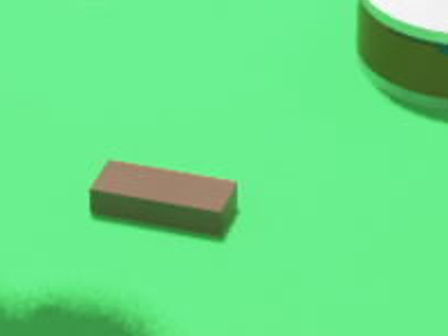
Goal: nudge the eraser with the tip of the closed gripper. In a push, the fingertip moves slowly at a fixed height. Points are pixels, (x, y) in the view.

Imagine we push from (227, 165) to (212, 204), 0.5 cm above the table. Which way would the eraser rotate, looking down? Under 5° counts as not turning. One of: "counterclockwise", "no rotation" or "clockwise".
clockwise
